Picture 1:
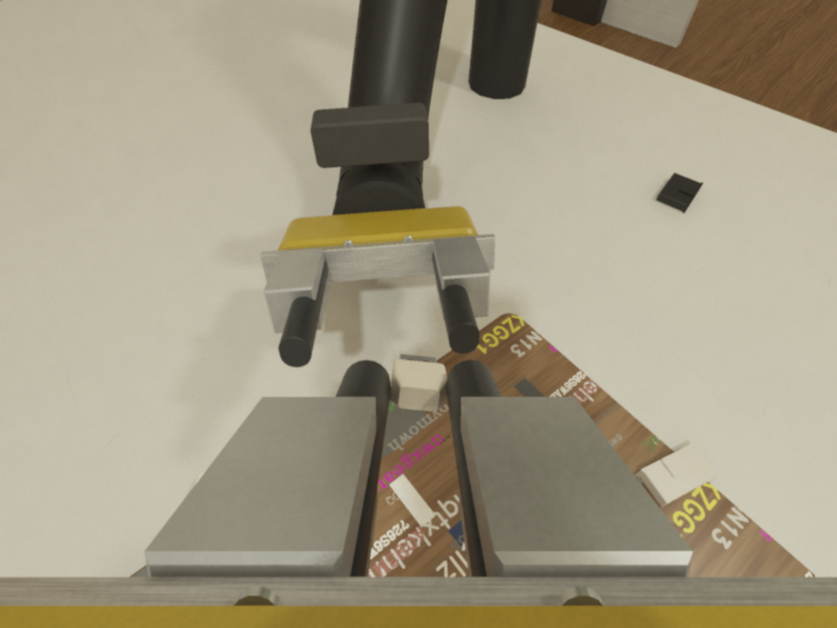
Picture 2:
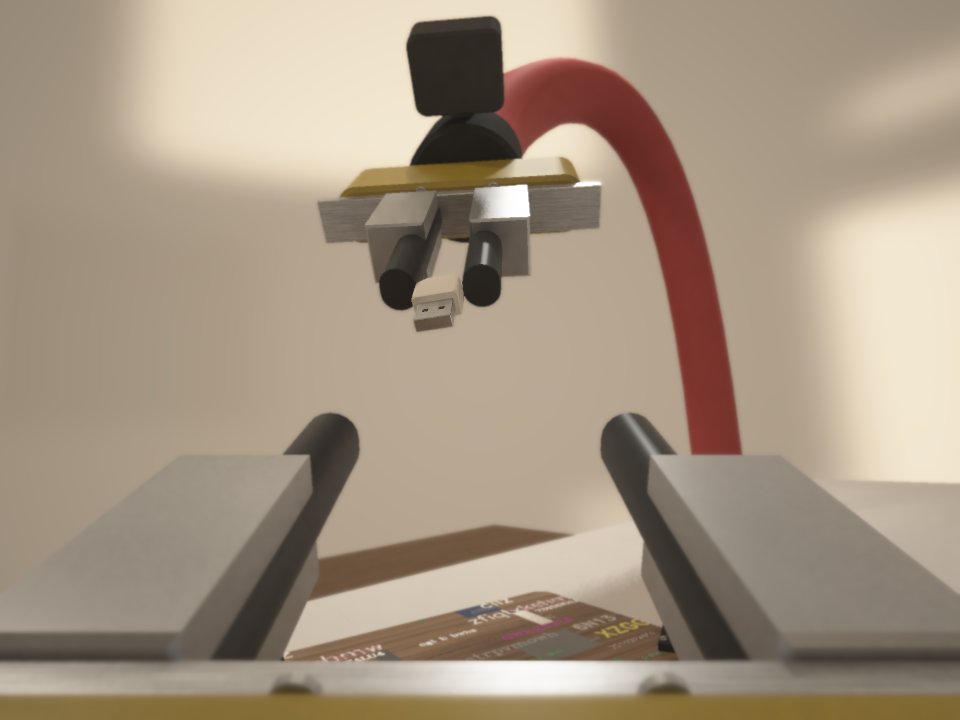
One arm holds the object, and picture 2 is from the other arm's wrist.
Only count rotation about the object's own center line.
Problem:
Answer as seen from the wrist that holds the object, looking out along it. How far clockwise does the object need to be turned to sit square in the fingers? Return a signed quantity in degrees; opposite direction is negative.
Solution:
-7

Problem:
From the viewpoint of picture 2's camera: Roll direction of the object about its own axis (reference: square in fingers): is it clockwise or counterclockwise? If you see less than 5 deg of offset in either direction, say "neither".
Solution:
counterclockwise
